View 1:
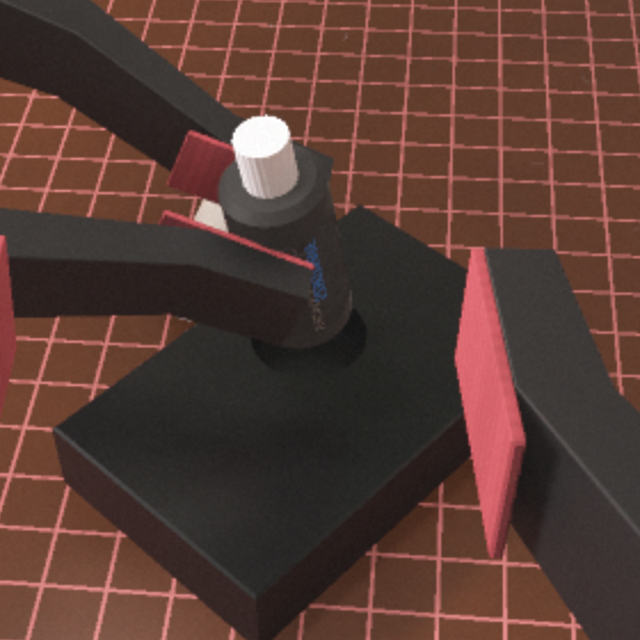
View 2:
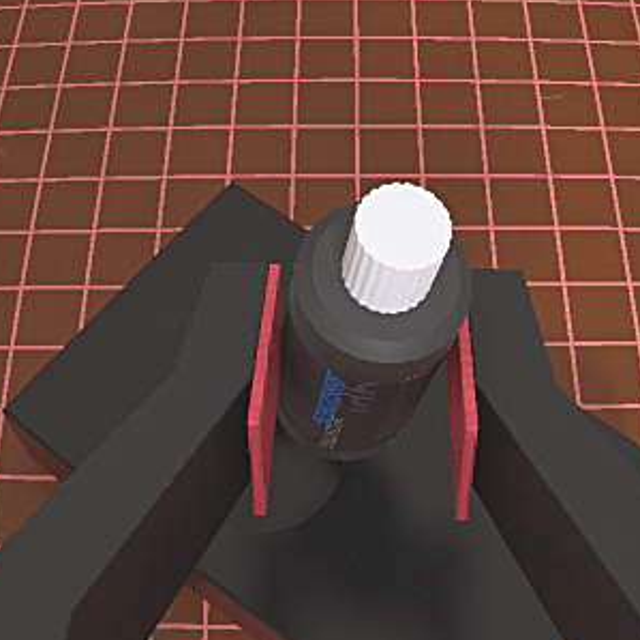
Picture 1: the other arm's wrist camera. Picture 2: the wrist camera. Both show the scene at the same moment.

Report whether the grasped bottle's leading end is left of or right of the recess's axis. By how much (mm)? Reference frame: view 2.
14.5 mm right
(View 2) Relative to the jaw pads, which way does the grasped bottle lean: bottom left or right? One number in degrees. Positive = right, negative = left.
-8
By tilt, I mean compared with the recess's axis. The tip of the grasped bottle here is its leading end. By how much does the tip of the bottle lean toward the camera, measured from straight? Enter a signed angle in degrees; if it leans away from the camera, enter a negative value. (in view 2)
-8°
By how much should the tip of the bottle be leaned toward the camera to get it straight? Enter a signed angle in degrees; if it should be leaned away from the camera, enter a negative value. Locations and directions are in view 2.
8°
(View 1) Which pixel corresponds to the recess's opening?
(308, 334)
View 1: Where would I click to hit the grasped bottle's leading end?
(303, 312)
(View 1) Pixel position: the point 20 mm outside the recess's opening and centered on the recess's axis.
(307, 277)
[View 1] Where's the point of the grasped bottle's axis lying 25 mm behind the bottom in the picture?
(286, 243)
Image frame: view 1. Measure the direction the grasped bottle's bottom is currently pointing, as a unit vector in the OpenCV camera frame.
[0.15, 0.61, 0.78]
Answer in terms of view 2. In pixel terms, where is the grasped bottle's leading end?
(341, 396)
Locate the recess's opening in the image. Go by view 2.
(261, 456)
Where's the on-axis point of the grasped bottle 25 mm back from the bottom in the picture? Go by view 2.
(363, 336)
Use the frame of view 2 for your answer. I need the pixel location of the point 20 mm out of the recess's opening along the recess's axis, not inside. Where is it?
(253, 407)
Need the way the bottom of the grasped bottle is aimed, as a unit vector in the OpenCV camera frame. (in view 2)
[-0.18, 0.40, 0.90]
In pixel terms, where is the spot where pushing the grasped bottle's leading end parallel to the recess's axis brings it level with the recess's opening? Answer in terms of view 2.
(342, 453)
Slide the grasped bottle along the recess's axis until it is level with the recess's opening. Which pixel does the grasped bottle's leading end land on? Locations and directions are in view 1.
(305, 378)
